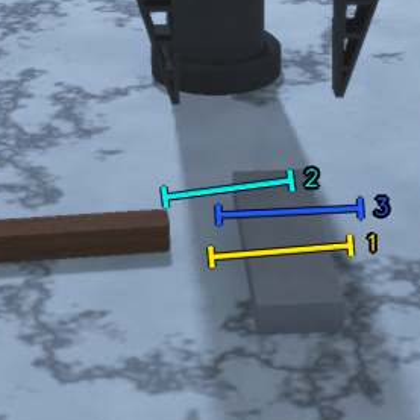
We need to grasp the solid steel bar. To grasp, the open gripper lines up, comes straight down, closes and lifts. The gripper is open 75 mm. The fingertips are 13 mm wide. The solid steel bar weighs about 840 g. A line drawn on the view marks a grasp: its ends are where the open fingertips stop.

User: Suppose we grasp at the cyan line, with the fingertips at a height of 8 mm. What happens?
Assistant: A finger hits the solid steel bar on the way in.
